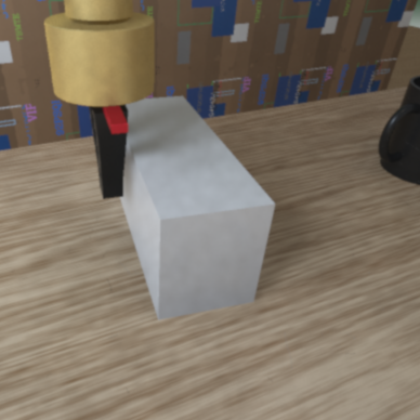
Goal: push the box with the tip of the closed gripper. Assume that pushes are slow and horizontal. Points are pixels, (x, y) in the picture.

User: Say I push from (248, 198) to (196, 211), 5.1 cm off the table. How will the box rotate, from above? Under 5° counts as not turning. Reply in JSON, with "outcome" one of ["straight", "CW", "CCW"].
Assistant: {"outcome": "CW"}
